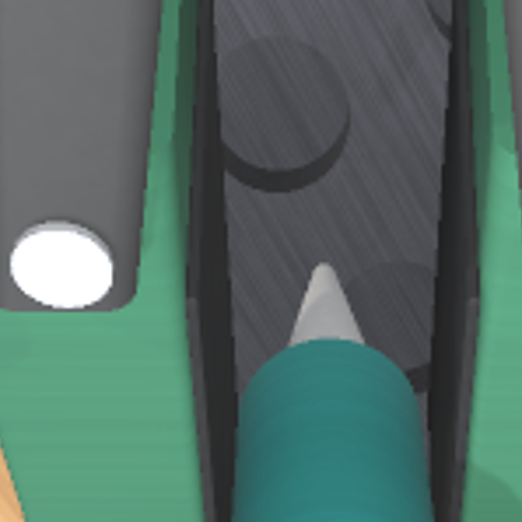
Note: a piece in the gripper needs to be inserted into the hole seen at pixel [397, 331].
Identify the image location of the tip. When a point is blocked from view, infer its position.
(324, 275)
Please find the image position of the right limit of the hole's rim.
(466, 328)
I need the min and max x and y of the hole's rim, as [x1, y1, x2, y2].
[329, 261, 466, 397]
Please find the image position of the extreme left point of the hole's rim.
(328, 333)
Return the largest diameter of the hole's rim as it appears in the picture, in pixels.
139
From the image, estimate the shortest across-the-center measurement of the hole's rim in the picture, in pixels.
135
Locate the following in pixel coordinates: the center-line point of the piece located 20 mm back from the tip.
(327, 372)
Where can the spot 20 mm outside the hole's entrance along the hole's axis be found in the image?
(403, 423)
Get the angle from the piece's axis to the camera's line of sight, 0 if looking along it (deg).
20
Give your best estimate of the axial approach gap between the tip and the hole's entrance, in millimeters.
7.8
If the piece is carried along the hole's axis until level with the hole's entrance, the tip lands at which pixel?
(324, 243)
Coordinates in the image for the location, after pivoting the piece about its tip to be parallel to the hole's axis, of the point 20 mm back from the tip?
(322, 368)
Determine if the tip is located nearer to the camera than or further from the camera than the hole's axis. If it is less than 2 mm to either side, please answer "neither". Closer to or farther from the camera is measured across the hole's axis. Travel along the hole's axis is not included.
nearer
